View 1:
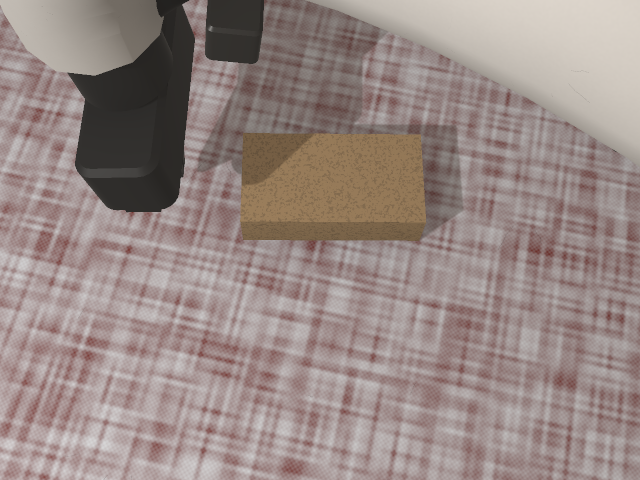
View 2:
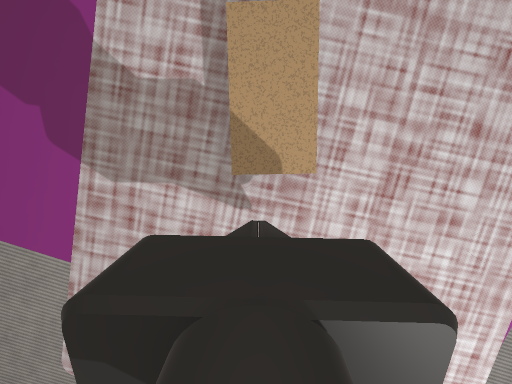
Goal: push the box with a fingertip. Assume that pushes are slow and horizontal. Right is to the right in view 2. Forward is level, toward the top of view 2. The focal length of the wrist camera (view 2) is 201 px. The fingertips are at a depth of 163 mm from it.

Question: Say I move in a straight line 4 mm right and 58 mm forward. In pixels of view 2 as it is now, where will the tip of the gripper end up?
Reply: (264, 149)

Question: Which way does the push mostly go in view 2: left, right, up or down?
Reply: up

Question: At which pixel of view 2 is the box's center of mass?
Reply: (272, 99)

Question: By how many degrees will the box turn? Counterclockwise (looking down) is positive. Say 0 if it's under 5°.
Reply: 0

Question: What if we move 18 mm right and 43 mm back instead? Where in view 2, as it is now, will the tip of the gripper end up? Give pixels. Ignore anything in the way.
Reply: (279, 273)
